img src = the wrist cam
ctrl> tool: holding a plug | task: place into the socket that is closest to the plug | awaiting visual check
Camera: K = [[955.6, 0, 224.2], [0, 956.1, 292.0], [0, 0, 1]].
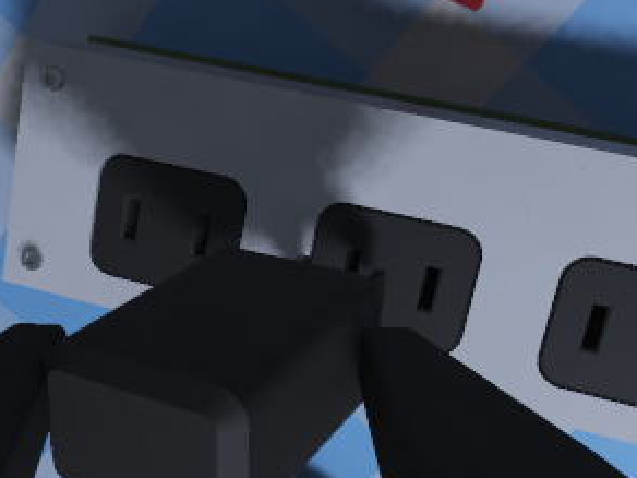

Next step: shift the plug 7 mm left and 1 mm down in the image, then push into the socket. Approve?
No. That move goes the wrong way. Swing the plug's back end 14.2° right and 7.9° up in the image, pivoting on its tip. Twist it 5.9° clockwise, as seen from its back end. Move the plug 7 mm right and 1 mm down in the image. Then guide it straight in.
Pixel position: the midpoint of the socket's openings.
(388, 279)
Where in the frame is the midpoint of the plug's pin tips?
(342, 280)
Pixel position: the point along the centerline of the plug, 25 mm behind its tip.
(267, 340)
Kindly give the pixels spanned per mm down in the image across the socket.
6.1
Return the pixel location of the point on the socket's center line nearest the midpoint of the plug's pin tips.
(384, 286)
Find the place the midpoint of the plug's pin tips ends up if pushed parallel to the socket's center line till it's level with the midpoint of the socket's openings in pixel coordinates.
(347, 273)
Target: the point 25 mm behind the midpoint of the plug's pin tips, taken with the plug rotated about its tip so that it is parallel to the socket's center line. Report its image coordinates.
(311, 321)
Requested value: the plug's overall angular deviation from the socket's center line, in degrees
16.3
